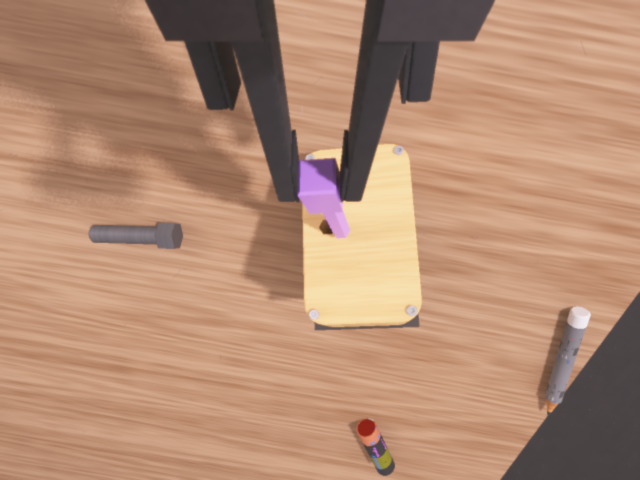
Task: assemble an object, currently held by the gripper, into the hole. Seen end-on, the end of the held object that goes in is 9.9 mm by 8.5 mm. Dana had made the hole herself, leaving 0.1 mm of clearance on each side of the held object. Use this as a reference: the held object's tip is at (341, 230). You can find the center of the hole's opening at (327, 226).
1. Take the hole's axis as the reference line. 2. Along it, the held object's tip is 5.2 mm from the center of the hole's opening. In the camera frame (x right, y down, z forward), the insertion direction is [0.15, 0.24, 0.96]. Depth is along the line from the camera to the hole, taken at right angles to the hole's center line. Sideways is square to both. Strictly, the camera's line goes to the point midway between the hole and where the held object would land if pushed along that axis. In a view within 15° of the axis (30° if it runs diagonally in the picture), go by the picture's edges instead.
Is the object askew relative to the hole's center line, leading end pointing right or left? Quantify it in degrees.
right, 1 deg
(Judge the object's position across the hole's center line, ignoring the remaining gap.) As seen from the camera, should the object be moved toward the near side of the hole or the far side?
far
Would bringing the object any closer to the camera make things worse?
Yes
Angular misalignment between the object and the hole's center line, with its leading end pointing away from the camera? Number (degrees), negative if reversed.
0
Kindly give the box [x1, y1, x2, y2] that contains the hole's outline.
[319, 219, 336, 234]
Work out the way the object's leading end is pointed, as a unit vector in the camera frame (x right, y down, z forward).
[0.16, 0.23, 0.96]
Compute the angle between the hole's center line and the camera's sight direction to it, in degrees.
17 deg
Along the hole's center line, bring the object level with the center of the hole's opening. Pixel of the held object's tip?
(342, 232)
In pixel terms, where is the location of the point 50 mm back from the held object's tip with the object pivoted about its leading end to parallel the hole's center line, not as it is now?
(329, 200)
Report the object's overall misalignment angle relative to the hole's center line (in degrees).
1 deg
